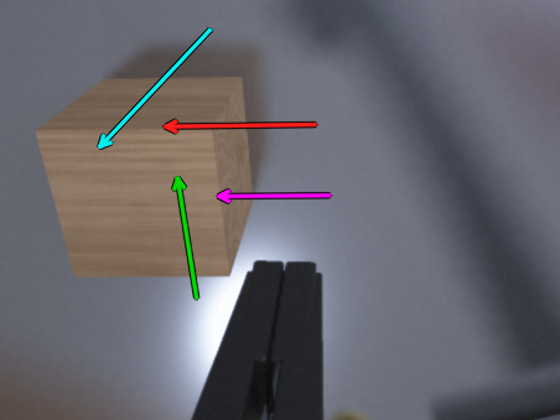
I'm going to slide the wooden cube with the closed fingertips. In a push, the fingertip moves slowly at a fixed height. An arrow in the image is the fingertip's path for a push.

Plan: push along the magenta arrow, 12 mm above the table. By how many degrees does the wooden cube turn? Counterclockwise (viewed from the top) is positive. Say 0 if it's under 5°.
-15
